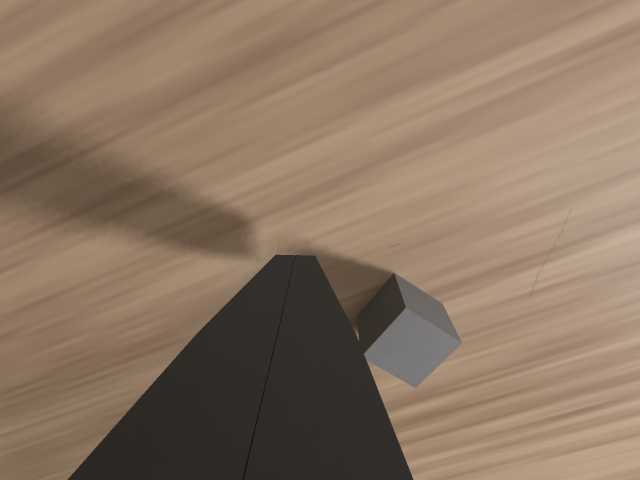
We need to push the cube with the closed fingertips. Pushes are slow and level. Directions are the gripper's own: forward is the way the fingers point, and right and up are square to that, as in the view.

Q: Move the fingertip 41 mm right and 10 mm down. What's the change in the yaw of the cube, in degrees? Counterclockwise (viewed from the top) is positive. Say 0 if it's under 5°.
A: -41

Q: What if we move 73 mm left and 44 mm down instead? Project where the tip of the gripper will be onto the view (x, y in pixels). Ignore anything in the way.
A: (118, 365)

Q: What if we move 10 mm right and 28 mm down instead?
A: (323, 337)

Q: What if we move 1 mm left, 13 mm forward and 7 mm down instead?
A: (295, 272)
